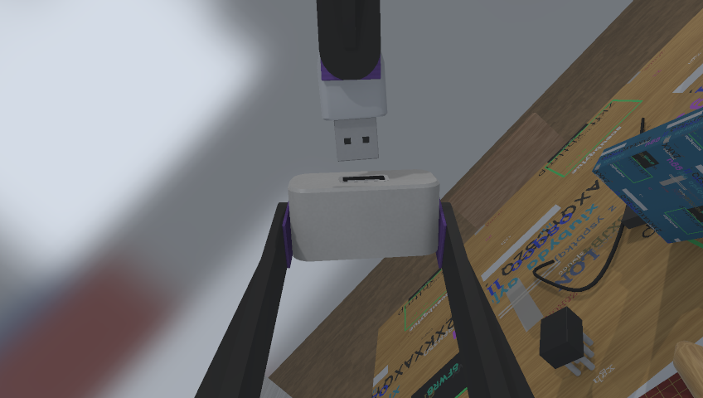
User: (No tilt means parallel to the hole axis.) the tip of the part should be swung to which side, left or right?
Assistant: left

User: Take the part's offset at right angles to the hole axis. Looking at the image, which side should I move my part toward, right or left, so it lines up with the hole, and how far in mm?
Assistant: Right, 2 mm

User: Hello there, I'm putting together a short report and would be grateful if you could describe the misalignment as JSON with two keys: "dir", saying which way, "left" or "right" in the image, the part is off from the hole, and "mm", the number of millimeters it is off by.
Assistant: {"dir": "left", "mm": 2}

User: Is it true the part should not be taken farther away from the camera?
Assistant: No

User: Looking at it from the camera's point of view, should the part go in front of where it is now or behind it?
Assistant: behind
